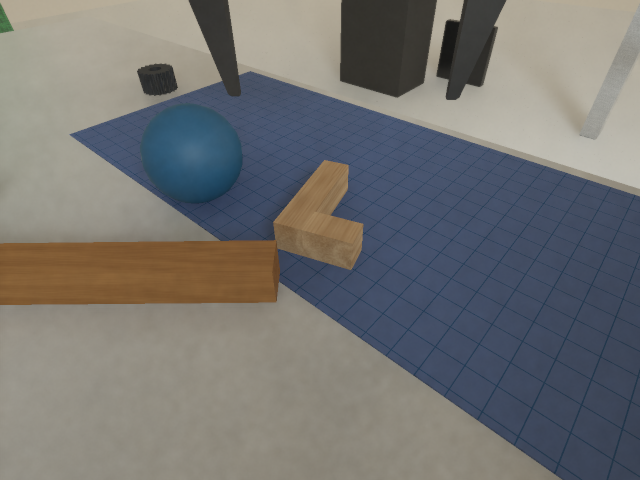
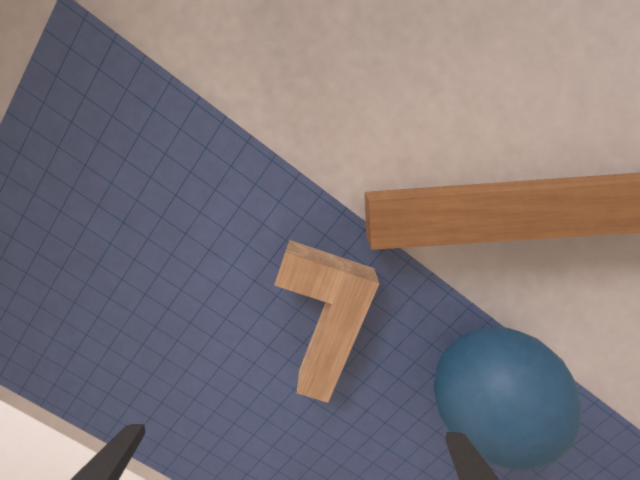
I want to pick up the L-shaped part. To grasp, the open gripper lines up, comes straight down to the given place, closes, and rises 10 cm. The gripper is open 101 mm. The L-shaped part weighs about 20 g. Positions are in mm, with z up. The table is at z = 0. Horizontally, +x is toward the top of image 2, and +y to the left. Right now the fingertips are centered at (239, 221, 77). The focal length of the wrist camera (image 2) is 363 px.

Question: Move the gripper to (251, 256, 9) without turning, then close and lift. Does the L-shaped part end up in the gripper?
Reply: No

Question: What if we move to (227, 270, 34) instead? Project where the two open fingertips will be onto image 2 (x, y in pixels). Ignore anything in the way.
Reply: (89, 374) and (307, 379)
